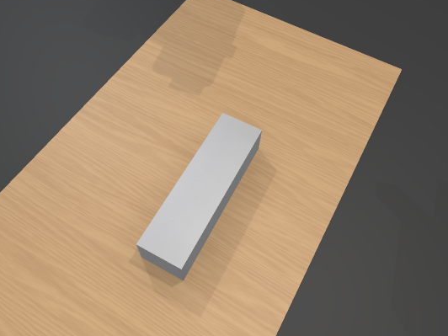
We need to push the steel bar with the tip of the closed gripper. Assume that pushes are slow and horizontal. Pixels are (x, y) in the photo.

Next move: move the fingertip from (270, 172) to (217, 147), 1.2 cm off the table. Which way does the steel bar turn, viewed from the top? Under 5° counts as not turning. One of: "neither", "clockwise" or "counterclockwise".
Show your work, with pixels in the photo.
In the photo, it goes mostly left.
The center of mass is at (204, 190).
The push's line passes above the center of mass.
Pushing left, above the center of mass, turns it counterclockwise.
Answer: counterclockwise
